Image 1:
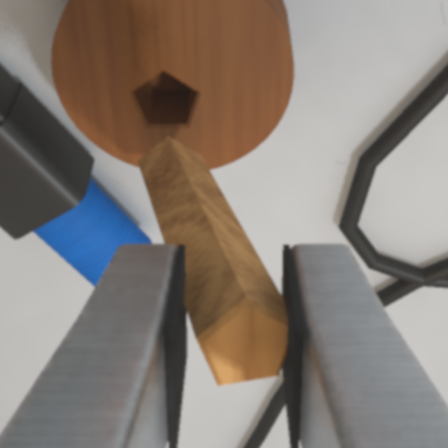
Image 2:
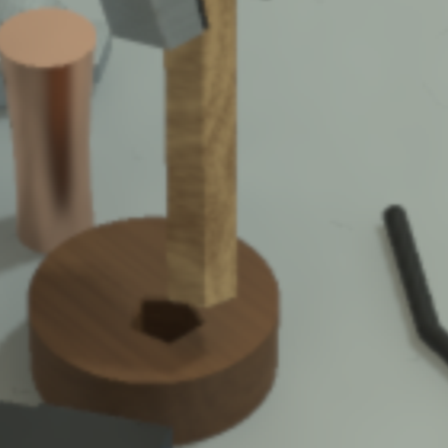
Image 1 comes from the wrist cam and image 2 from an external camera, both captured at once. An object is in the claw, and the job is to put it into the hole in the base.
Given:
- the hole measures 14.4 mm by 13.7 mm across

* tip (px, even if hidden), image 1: (169, 166)
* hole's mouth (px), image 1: (165, 102)
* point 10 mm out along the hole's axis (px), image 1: (162, 127)
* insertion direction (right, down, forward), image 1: [-0.01, -0.64, 0.76]
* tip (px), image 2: (201, 296)
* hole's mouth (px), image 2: (166, 317)
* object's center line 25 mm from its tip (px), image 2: (200, 176)
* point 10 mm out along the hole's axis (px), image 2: (166, 279)
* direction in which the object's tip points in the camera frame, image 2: [0.02, 0.89, 0.45]
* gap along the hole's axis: 1.11 cm
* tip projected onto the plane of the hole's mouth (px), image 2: (201, 338)
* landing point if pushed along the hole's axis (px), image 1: (172, 138)
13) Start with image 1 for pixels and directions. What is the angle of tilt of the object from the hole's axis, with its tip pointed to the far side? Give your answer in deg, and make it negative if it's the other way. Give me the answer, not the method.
18
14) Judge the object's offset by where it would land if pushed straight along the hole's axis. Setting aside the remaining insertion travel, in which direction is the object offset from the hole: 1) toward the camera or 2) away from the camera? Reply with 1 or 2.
2
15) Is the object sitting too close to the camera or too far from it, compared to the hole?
Too far
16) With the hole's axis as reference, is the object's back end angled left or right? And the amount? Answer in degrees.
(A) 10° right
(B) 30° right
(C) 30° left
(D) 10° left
A
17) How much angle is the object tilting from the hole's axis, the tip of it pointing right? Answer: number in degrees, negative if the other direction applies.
-10
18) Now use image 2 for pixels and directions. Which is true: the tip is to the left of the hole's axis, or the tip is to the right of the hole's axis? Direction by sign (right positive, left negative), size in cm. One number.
0.72
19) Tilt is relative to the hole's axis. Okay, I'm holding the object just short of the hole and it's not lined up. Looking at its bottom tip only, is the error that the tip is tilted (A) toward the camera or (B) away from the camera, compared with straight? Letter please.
A
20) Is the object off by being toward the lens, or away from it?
Toward the lens, 6.5 mm.
